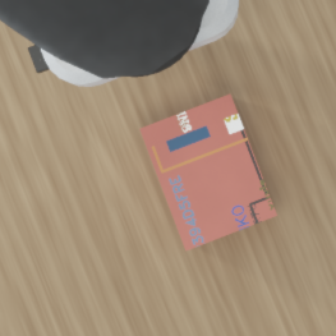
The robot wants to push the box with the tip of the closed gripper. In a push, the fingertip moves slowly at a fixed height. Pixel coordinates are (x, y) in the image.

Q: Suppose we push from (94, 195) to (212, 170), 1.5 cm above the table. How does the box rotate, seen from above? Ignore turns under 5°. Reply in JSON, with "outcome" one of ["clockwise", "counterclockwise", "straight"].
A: {"outcome": "straight"}
